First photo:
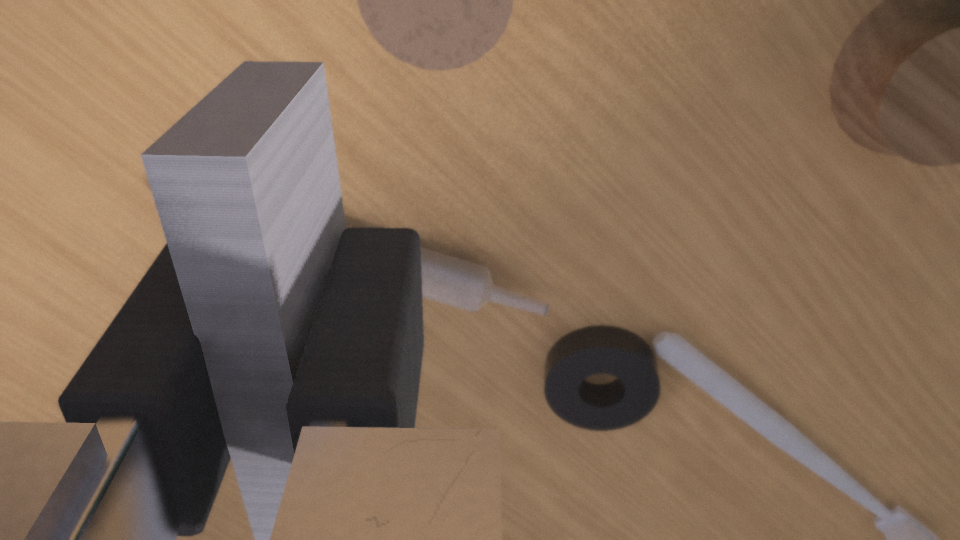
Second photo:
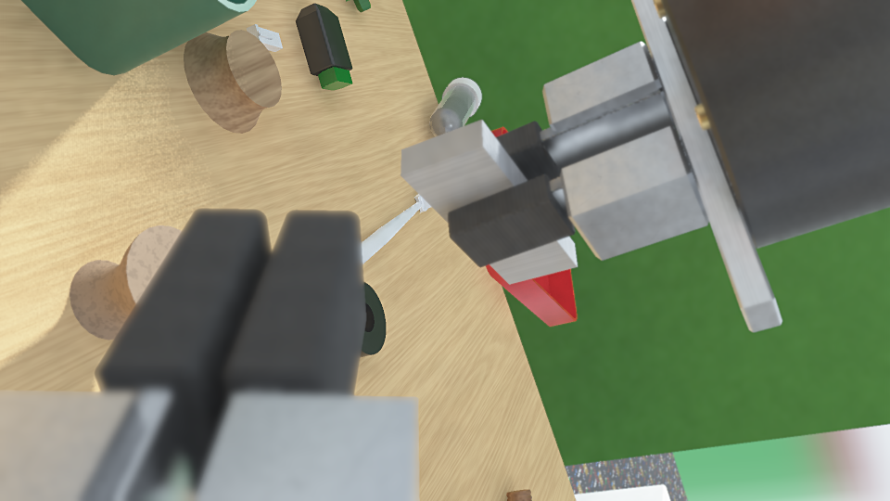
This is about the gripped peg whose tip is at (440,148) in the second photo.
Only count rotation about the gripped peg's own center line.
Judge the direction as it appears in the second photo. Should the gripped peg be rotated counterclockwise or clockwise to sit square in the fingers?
counterclockwise
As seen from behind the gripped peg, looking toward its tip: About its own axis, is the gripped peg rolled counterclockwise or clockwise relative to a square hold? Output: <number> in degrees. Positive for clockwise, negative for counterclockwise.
-4
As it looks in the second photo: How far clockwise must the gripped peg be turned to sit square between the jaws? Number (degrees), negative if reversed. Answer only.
-4
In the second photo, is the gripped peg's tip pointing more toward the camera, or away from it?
toward
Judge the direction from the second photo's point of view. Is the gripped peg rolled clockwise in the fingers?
yes
